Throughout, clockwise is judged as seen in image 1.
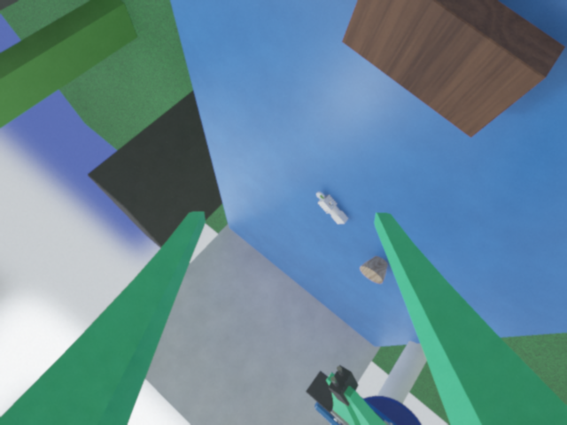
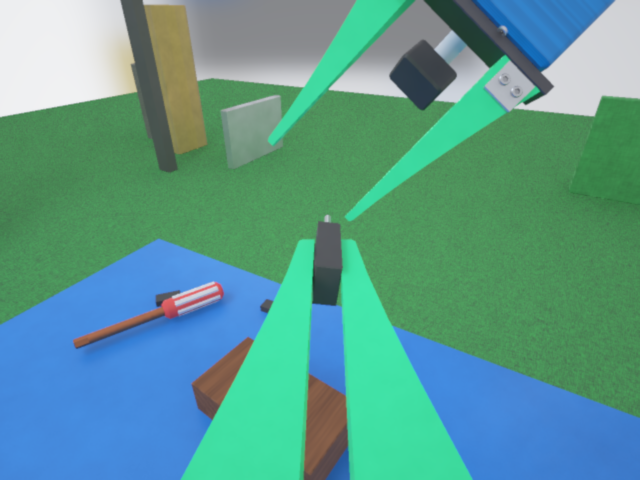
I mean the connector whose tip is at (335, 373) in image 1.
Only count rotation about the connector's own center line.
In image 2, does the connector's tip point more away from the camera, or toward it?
away
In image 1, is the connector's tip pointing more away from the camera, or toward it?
toward
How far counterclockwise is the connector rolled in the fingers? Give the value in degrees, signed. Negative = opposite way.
7
